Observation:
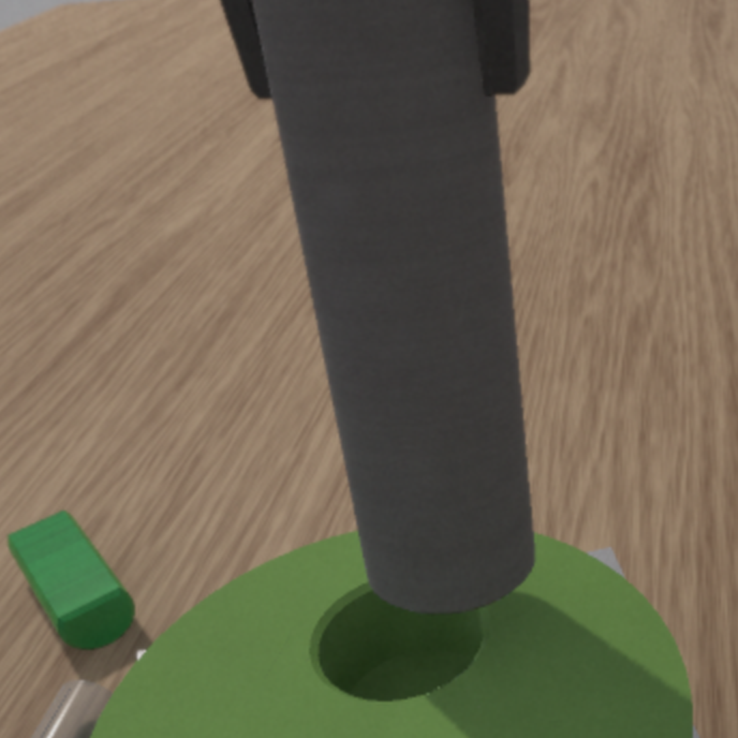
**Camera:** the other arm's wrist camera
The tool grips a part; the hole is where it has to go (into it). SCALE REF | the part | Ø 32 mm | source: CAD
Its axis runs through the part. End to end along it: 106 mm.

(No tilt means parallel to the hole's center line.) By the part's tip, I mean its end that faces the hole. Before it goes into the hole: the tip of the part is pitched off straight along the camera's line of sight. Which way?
Toward the lens

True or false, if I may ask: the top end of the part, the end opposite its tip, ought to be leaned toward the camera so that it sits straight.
True

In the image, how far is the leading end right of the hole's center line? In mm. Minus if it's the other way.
12.5

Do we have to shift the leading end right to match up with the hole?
no
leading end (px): [452, 569]
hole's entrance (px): [399, 632]
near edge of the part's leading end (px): [464, 612]
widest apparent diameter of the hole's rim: 169 px
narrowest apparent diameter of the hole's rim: 114 px
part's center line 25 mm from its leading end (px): [436, 453]
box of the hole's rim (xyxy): [316, 576, 482, 695]
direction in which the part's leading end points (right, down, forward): [0.08, 0.85, 0.52]
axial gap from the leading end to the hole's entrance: 13.0 mm
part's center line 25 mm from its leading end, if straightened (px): [431, 462]
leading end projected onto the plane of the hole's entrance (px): [462, 619]
